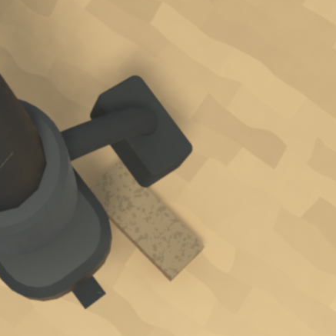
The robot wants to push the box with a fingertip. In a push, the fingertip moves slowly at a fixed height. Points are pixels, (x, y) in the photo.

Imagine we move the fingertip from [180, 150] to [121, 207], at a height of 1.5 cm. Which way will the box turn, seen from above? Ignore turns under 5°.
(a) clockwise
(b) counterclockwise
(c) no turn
b
